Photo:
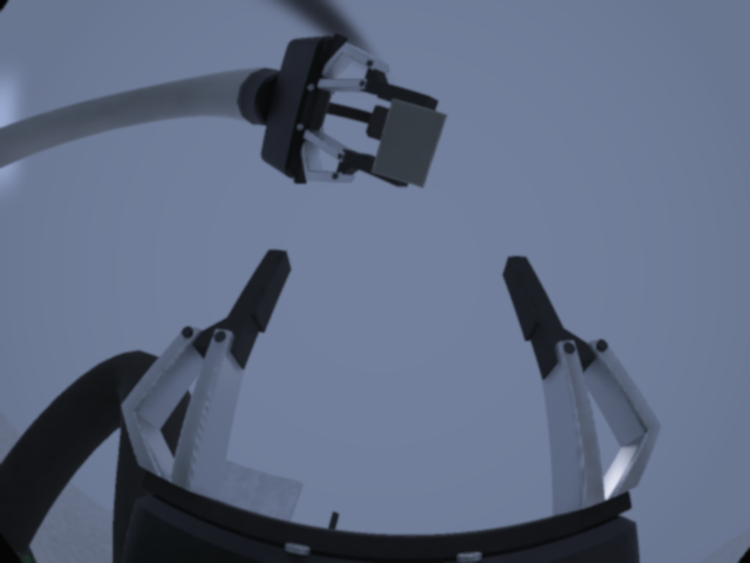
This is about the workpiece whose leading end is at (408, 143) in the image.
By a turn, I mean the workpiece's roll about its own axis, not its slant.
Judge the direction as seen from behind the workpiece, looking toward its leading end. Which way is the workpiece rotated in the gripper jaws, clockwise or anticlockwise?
Clockwise
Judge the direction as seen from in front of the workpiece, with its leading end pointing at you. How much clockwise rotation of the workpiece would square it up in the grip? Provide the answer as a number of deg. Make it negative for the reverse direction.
2.5
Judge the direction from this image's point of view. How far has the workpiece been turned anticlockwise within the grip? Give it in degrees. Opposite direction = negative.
2.5
